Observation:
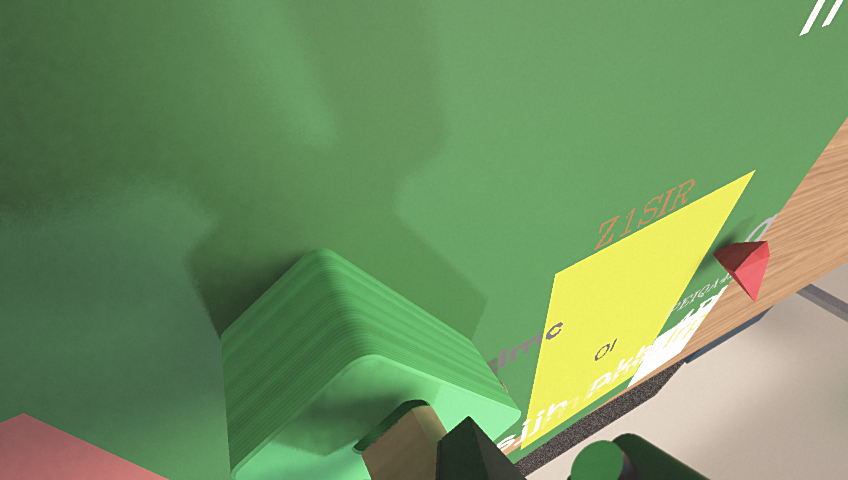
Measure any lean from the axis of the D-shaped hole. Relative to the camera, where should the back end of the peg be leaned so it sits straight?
Toward the camera
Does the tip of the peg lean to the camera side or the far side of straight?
It leans to the camera side, by 6°.
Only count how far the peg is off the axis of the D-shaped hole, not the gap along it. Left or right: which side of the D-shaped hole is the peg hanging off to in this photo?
right
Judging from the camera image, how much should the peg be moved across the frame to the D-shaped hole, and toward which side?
0.7 mm toward the left
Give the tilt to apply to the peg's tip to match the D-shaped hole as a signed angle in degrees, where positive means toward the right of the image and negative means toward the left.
+3°
